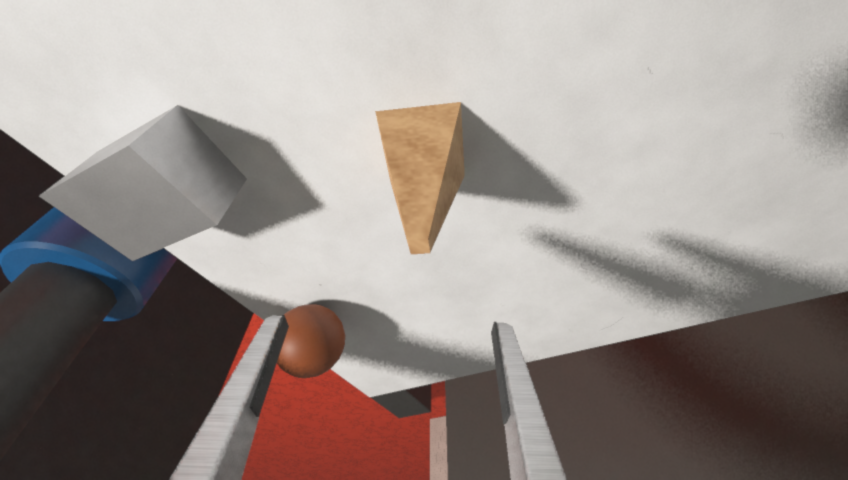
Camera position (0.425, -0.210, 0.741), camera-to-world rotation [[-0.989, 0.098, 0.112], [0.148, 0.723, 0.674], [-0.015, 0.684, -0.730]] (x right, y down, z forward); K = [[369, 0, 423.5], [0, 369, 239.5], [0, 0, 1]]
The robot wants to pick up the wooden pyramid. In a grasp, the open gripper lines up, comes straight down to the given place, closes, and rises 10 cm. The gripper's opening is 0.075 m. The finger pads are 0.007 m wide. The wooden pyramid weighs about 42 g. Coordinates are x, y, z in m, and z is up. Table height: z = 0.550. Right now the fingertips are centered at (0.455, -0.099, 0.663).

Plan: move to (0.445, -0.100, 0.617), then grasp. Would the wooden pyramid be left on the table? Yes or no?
No

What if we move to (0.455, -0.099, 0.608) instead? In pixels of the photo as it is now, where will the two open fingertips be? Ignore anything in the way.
(320, 221) and (478, 227)

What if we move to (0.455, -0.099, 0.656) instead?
(292, 304) and (489, 311)

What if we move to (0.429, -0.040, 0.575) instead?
(402, 254) and (519, 258)

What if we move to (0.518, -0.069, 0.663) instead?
(179, 370) and (350, 375)

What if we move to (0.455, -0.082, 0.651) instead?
(311, 319) and (489, 325)

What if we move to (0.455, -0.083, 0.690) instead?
(283, 412) and (502, 418)

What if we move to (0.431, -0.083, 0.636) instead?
(371, 285) and (540, 290)

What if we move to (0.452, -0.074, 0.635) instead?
(331, 300) and (492, 305)
